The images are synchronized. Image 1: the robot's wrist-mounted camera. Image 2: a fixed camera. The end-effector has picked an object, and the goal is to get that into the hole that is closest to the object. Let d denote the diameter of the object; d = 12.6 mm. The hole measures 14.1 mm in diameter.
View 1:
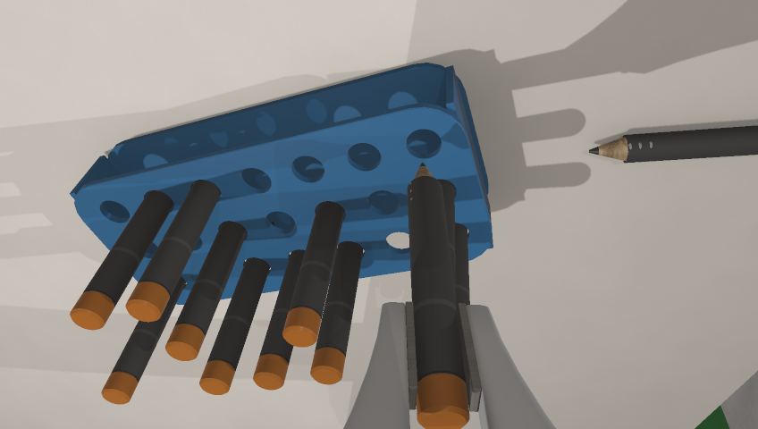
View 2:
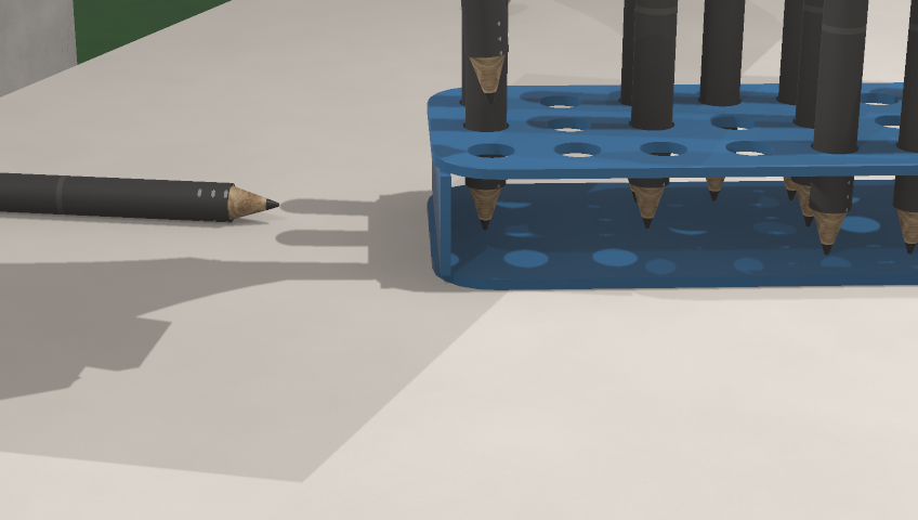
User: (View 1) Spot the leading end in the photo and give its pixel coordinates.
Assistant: (422, 164)
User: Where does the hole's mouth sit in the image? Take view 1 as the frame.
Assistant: (423, 144)
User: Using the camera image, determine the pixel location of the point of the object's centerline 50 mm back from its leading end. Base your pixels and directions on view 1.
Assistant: (430, 262)
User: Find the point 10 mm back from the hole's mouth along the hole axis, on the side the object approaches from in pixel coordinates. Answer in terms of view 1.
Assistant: (422, 159)
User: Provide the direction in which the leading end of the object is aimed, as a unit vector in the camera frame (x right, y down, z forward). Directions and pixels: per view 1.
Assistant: [0.01, -0.67, 0.74]
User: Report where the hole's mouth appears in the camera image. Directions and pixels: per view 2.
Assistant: (491, 150)
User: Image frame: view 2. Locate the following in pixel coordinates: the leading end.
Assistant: (490, 104)
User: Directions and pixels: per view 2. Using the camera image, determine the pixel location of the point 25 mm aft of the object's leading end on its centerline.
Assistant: (484, 18)
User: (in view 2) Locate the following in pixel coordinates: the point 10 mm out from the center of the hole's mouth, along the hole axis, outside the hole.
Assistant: (491, 117)
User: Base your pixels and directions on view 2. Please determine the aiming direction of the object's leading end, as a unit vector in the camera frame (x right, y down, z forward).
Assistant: [0.08, 0.94, 0.32]
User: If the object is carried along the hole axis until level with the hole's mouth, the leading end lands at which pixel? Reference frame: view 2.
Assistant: (490, 151)
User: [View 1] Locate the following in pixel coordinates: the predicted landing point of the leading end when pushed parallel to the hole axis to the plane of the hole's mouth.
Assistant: (423, 142)
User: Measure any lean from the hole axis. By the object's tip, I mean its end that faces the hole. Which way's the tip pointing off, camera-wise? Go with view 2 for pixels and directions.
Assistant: Toward the camera.
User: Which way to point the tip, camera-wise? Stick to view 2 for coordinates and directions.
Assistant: Away from the camera.
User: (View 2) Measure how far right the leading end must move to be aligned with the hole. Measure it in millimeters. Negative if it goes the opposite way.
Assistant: 0.2
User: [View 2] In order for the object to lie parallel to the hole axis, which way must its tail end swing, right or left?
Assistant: Right
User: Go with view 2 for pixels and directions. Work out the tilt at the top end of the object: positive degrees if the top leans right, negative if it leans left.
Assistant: -5°
